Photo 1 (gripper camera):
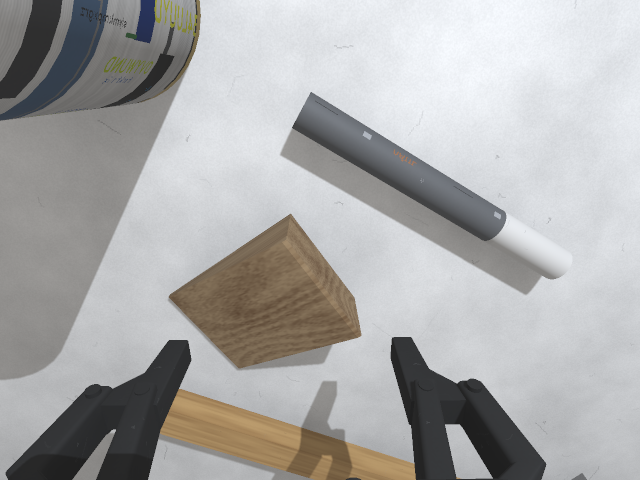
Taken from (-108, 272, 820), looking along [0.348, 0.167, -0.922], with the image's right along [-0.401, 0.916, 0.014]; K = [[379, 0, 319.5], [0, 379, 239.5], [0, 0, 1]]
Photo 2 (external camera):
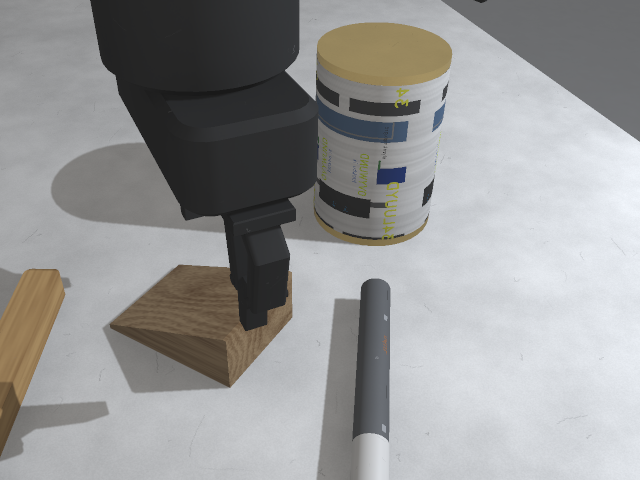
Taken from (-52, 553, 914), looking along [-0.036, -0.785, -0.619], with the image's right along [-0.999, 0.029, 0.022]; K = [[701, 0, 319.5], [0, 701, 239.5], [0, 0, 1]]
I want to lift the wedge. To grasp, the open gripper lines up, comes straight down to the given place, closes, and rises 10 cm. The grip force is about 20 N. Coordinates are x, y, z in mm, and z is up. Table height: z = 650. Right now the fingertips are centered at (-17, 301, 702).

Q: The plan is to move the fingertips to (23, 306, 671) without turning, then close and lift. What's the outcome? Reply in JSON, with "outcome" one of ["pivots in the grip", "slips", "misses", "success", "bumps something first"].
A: {"outcome": "misses"}

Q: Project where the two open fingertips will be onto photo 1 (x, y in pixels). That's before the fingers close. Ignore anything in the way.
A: (195, 372) and (350, 370)

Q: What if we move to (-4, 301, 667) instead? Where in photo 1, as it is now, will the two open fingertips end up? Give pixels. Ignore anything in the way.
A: (204, 323) and (364, 321)

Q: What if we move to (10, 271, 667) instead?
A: (134, 325) and (295, 323)
